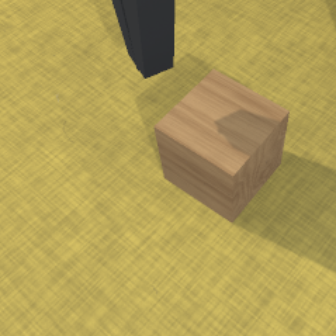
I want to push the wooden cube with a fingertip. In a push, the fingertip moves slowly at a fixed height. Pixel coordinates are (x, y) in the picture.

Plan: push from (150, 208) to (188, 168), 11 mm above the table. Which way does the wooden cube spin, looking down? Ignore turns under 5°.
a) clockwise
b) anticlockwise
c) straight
a
